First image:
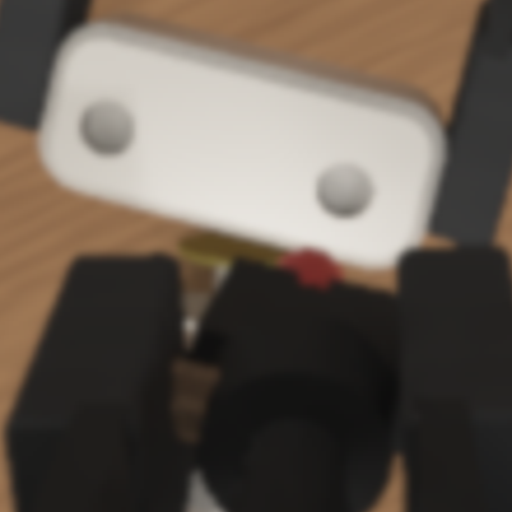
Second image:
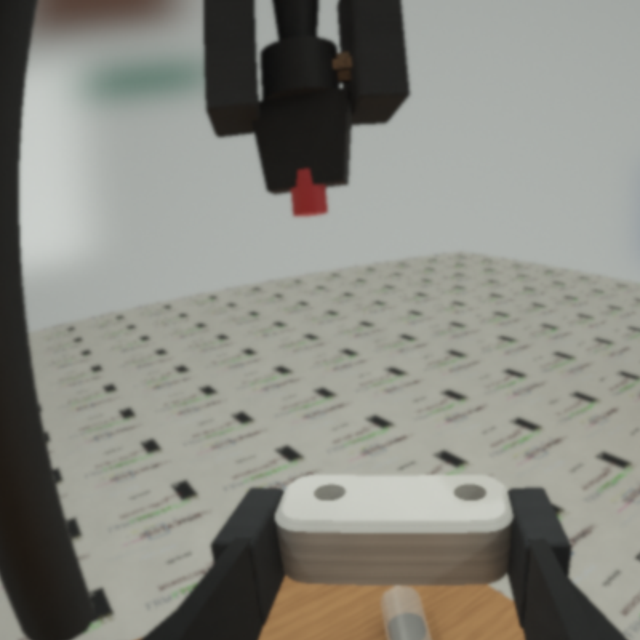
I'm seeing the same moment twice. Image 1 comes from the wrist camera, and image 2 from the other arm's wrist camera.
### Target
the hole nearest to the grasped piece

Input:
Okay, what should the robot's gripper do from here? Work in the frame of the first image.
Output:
Swing the grasped piece's rear end 3° left and 9° toward the top of the picture, pivoting on its tip. Move the grasped piece 5.1 mm toward the bottom of the picture. Then slide it straight in.
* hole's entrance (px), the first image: (344, 190)
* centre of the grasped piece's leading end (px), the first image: (308, 278)
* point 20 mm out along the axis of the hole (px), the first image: (334, 228)
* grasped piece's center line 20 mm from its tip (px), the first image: (300, 381)
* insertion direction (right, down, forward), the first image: [0.05, -0.05, 1.00]
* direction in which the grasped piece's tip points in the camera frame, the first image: [0.00, -0.21, 0.98]
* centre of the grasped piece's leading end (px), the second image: (310, 214)
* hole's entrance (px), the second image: (329, 492)
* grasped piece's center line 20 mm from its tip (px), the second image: (302, 110)
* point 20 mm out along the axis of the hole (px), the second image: (322, 410)
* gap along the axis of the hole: 60.5 mm
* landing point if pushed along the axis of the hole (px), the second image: (331, 504)
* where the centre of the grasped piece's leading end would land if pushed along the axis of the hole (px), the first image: (346, 151)
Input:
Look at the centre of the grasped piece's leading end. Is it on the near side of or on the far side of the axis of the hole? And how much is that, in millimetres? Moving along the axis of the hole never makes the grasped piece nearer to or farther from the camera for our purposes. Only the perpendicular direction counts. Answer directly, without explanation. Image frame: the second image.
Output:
5.1 mm to the near side
